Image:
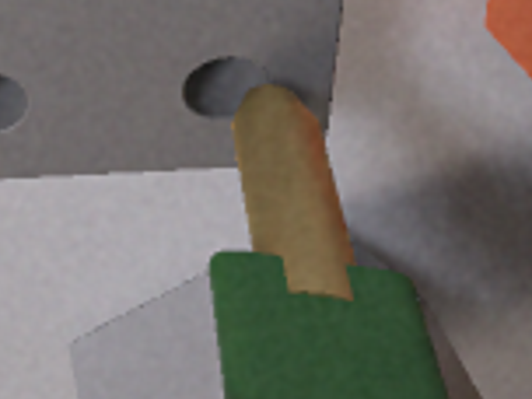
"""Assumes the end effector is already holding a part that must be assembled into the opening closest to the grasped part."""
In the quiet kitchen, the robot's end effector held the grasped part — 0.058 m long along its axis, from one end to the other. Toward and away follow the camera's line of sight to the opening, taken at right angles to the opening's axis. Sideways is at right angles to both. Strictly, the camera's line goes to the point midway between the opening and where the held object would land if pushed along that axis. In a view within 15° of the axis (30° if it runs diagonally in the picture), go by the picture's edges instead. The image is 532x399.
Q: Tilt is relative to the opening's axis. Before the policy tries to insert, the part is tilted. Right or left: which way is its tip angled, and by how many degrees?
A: Right, 13 degrees

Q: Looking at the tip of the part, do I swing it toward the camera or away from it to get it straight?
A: Away

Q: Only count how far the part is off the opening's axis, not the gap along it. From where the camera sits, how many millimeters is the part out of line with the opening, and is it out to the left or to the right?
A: 3.6 mm, to the right

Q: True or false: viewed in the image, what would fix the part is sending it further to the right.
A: False

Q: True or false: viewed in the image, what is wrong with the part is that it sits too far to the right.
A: True
